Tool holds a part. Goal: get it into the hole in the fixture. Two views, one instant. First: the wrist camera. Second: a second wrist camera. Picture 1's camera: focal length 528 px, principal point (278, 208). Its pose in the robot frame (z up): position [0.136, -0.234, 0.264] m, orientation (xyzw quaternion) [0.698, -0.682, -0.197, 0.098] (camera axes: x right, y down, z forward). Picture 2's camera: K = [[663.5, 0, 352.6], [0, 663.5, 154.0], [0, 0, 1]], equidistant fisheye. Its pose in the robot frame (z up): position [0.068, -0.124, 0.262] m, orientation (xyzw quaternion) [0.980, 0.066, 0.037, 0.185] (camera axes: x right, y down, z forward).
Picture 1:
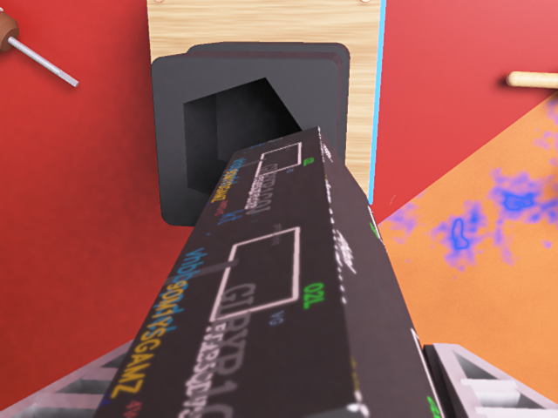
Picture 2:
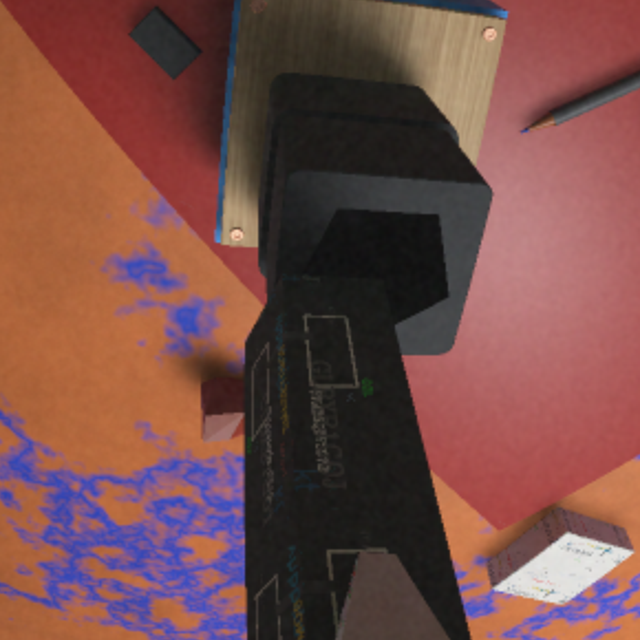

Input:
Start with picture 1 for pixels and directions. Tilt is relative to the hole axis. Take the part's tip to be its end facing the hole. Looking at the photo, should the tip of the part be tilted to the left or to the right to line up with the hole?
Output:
To the right.

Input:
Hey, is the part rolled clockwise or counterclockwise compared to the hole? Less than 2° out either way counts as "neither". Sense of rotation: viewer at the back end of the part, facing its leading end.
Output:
neither

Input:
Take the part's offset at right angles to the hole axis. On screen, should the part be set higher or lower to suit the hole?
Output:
higher
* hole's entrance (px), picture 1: (243, 148)
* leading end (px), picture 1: (293, 194)
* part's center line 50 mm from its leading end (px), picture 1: (289, 277)
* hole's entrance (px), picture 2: (377, 272)
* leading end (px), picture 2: (324, 328)
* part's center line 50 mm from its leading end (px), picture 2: (346, 503)
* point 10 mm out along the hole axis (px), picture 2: (385, 296)
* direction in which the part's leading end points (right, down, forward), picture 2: [-0.11, -0.46, 0.88]
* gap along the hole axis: 3.2 mm
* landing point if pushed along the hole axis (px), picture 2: (322, 320)
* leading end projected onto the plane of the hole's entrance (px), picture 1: (295, 190)

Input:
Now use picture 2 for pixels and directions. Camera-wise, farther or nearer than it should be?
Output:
Farther

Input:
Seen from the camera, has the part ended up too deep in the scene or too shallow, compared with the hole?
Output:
Too deep

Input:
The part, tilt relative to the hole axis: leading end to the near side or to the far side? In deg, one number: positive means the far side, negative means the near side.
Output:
-5.2

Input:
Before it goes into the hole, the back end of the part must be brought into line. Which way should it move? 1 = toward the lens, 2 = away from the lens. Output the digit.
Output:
1
